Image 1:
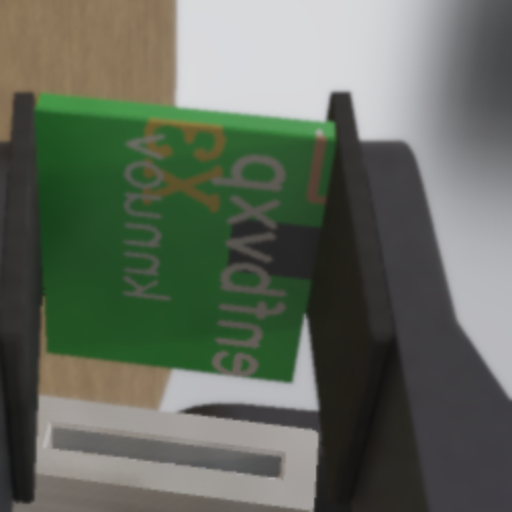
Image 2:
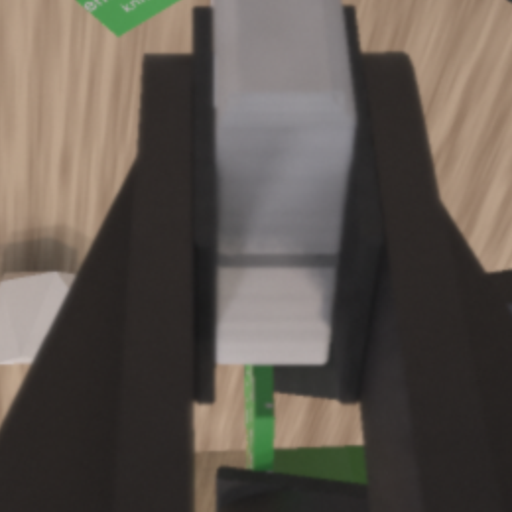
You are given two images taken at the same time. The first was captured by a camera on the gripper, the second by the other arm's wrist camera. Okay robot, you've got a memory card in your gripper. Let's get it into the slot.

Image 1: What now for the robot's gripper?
It's lined up and straight, so slide it straight in.
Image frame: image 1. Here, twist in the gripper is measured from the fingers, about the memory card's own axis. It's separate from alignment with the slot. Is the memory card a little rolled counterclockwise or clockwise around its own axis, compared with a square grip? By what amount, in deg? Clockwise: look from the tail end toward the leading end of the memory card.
Clockwise, 9°
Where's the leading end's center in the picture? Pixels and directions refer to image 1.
(169, 361)
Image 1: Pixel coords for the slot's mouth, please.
(163, 449)
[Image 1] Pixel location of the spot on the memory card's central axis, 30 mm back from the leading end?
(183, 133)
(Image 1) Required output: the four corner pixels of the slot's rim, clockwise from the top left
(51, 424), (281, 454), (280, 476), (46, 445)
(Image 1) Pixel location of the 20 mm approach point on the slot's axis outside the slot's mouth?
(171, 328)
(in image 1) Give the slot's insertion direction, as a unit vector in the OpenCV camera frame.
[0.01, 0.66, 0.75]
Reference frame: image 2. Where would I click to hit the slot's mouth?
(264, 227)
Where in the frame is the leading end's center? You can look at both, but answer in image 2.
(260, 319)
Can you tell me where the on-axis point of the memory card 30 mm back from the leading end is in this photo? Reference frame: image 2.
(255, 464)
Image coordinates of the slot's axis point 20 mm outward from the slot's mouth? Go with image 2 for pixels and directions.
(258, 345)
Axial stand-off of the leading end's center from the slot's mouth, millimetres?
15.1 mm
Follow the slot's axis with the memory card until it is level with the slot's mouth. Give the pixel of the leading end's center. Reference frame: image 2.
(265, 227)
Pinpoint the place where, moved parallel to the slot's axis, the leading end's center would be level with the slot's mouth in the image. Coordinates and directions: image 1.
(163, 450)
